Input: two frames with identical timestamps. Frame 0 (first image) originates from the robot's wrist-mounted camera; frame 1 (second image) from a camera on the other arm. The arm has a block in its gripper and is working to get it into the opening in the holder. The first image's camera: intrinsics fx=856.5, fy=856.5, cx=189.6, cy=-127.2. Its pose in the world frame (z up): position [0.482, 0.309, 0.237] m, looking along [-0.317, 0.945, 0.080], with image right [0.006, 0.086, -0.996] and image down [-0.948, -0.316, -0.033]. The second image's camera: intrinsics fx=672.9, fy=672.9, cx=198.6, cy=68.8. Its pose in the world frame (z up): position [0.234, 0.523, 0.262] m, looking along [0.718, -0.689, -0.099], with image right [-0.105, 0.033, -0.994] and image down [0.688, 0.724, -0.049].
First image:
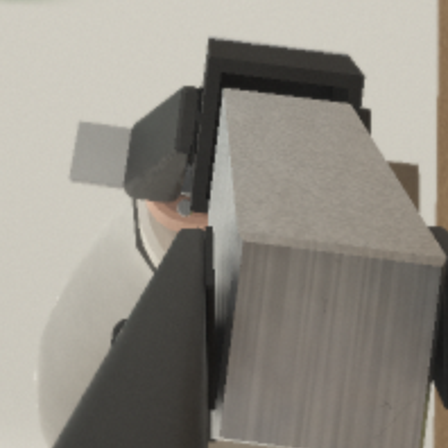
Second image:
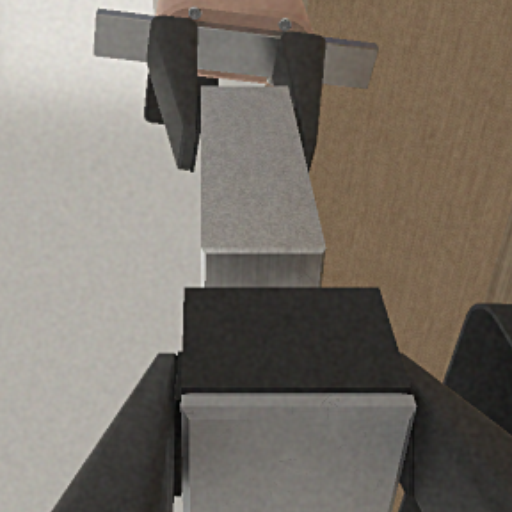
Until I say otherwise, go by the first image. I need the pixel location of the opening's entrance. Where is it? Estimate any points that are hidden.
[277, 144]
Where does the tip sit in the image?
[278, 157]
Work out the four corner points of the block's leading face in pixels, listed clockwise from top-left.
[226, 91], [345, 106], [330, 224], [212, 209]
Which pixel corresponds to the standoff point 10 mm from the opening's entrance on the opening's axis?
[281, 159]
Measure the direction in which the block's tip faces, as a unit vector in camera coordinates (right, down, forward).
[0.01, -0.01, 1.00]
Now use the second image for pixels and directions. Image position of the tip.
[261, 296]
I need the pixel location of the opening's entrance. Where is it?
[276, 353]
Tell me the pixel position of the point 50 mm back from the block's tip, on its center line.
[247, 160]
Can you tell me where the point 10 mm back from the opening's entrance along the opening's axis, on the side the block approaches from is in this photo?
[271, 312]
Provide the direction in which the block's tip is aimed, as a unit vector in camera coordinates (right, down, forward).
[0.00, 0.47, -0.88]
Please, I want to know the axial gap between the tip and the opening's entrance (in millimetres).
16.8 mm
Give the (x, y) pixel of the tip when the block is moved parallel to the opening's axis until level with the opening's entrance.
[268, 362]
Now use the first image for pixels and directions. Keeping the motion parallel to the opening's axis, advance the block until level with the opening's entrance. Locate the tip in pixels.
[272, 132]
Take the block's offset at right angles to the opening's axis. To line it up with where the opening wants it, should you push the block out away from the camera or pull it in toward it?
Push out
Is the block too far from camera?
No
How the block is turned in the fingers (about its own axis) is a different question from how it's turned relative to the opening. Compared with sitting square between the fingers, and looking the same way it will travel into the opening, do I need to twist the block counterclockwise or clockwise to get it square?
counterclockwise
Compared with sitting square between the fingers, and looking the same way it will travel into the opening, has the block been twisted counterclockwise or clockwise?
clockwise
